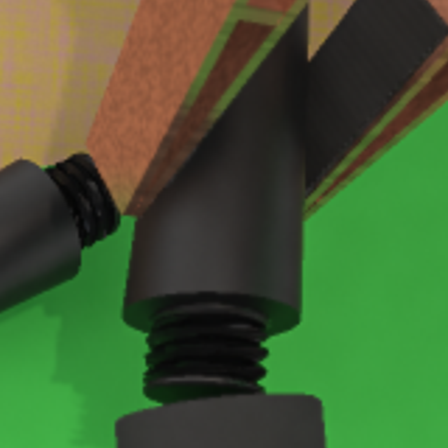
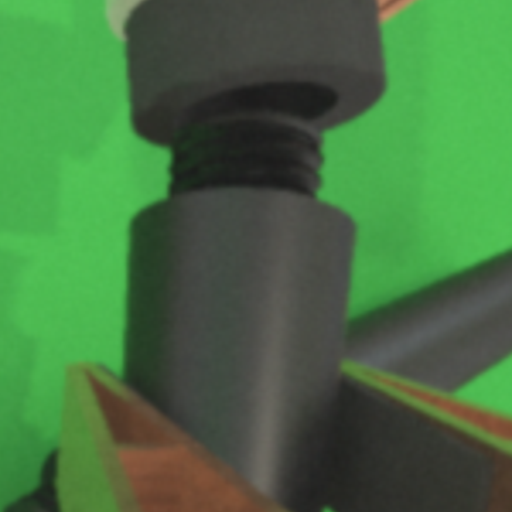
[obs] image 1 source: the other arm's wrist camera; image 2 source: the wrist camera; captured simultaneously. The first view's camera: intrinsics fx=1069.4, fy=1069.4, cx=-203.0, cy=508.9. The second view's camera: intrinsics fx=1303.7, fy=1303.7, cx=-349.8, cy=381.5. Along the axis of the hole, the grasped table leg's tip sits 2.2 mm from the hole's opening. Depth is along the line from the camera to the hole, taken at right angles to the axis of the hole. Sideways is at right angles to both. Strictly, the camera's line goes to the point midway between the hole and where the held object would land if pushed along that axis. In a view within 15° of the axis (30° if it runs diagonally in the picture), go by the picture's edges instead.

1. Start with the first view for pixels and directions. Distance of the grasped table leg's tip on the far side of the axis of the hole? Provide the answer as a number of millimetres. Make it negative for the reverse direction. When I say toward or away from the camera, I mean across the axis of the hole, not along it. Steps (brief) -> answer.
The first view: leading end at (201, 397), hole at (214, 410)
The second view: leading end at (246, 138), hole at (254, 111)
Let g be the gap along the axis, d the offset away from the first view's camera, and s the offset to the right in the first view
s ≈ -1.4 mm
In the first view it looks 2.0 mm out along the axis: 0.99 g - 0.13 d = 2.0
In the second view it looks -1.1 mm across the axis (right is positive): -0.92 d - 0.38 s = -1.1
Solving: g = 2.3 mm, d = 1.8 mm
=> +1.8
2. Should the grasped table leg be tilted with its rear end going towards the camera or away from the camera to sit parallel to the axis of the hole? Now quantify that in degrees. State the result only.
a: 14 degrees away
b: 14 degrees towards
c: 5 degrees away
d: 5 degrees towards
d
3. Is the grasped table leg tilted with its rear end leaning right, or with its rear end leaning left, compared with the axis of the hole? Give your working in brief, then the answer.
Leading end at (201, 397)
30 mm back along its center line: (220, 182)
If it were straight, that would be at (182, 179)
The difference has a component of 38.3 px right
At about 7.94 px/mm, that's 38.3 / 7.94 = 4.8 mm
Its rear end leans asin(4.8 / 30) = 9° that way, so its leading end points left
=> Right
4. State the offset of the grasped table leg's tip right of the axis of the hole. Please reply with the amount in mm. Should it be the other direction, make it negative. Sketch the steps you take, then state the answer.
Leading end at (201, 397), hole at (214, 410)
Gap along the axis ≈ 2.2 mm
Pushed straight in, it lands at (203, 413)
Its miss has a component of 11.6 px left
Scale that way ≈ 8.08 px/mm
Offset = 11.6 / 8.08 = 1.4 mm
=> -1.4
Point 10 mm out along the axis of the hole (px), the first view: (208, 336)
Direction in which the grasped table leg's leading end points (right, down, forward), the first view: [-0.12, 0.99, -0.09]
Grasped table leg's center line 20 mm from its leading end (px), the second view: (232, 309)
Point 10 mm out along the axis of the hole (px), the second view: (263, 199)
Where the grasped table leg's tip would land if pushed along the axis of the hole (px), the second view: (244, 119)
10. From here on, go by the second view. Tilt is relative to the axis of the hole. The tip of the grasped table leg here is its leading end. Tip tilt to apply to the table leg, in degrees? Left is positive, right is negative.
+8°
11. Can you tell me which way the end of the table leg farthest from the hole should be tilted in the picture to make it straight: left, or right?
Right
